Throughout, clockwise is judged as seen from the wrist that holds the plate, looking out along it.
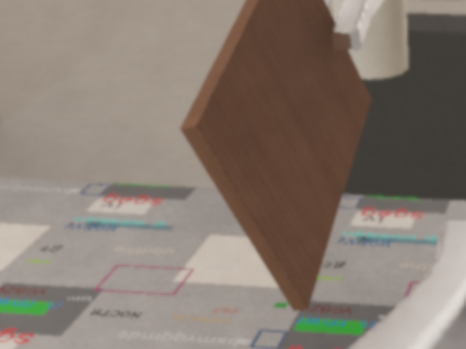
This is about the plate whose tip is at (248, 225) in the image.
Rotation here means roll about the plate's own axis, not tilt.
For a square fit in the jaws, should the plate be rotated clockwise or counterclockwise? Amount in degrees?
17 degrees counterclockwise
